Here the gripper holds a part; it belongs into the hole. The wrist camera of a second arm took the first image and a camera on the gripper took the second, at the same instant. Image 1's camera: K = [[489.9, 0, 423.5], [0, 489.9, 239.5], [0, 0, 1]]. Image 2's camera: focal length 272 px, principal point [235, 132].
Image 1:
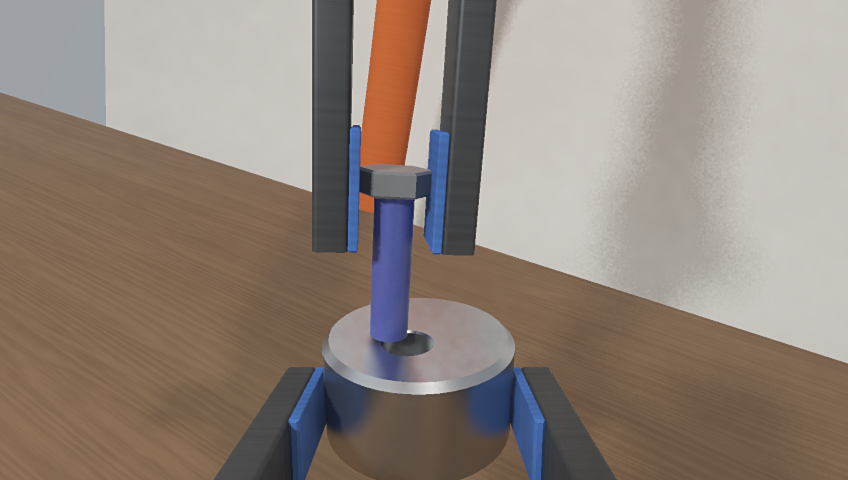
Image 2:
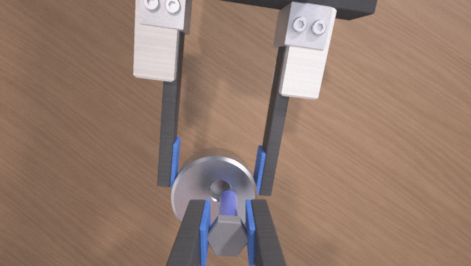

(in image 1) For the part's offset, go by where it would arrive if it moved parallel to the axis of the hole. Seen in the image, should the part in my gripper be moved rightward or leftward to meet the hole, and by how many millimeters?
Rightward, 4.0 mm
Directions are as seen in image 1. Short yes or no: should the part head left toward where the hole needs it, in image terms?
No
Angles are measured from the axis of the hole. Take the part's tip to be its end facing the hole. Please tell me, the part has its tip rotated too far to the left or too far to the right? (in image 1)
Too far to the left.
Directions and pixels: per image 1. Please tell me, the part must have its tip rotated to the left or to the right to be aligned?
To the right.
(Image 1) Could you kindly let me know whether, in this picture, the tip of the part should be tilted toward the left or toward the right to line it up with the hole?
The tip should be tilted toward the right.
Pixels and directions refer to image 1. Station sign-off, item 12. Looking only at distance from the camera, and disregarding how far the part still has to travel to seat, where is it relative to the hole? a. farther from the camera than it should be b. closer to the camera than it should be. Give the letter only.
a
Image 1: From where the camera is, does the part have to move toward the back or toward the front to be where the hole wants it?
front
